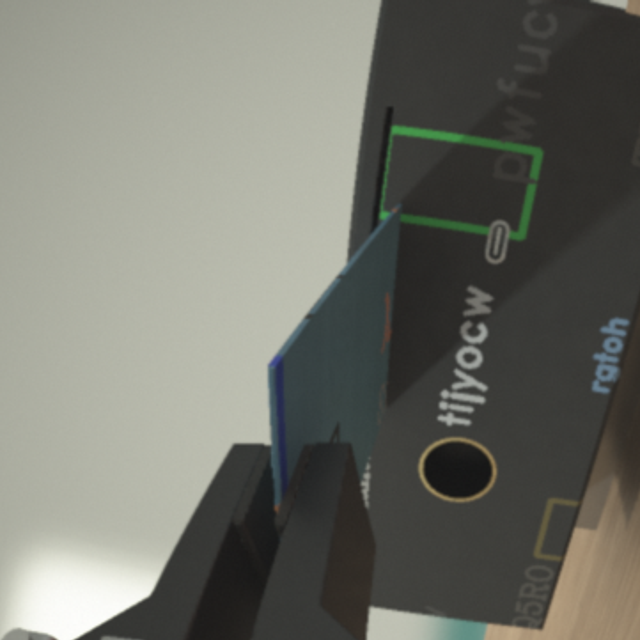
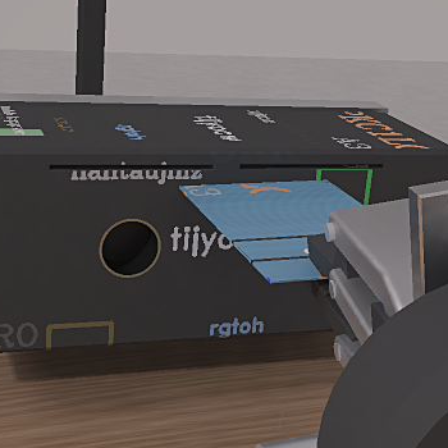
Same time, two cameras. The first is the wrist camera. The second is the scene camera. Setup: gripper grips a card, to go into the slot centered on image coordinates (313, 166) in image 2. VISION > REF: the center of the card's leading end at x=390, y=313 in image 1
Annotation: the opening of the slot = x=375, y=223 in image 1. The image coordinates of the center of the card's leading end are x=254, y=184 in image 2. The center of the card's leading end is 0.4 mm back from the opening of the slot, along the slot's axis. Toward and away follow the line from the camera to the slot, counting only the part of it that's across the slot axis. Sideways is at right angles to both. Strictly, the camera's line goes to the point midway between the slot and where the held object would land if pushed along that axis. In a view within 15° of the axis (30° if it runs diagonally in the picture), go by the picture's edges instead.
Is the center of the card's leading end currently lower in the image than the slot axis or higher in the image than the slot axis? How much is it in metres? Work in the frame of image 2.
Lower, 0.0038 m
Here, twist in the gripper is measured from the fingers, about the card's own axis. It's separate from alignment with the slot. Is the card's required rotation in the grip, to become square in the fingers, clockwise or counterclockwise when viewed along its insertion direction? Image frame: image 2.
Counterclockwise
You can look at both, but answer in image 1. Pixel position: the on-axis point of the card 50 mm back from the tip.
x=341, y=417
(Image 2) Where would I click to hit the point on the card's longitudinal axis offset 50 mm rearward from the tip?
x=311, y=231
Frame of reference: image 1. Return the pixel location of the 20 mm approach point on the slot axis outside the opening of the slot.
x=355, y=247
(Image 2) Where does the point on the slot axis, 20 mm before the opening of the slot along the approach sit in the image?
x=336, y=182
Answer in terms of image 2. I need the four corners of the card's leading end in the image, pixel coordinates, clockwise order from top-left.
x=183, y=185, x=323, y=179, x=323, y=182, x=183, y=188
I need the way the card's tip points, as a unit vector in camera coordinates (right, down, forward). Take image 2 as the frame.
[-0.35, -0.36, 0.86]
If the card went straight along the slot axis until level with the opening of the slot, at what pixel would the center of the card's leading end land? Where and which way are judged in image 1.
x=390, y=313
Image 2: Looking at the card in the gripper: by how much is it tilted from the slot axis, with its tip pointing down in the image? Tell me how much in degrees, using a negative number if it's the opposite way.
0
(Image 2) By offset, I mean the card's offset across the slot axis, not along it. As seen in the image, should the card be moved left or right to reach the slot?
Right
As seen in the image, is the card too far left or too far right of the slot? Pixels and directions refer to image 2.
Too far left
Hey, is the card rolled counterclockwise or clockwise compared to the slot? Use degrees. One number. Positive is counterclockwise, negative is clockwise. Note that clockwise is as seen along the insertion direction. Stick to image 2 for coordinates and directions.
2
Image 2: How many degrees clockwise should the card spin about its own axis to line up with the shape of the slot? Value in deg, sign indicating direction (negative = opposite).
2
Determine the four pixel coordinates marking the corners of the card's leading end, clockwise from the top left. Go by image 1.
x=397, y=209, x=401, y=209, x=385, y=406, x=382, y=406
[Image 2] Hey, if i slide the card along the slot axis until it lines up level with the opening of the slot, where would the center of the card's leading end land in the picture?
x=254, y=183
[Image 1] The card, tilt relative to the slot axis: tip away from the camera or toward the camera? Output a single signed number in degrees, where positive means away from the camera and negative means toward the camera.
1
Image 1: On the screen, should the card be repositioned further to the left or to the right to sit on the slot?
It should be repositioned further to the left.
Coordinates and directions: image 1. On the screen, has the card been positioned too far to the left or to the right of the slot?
It has been positioned too far to the right.
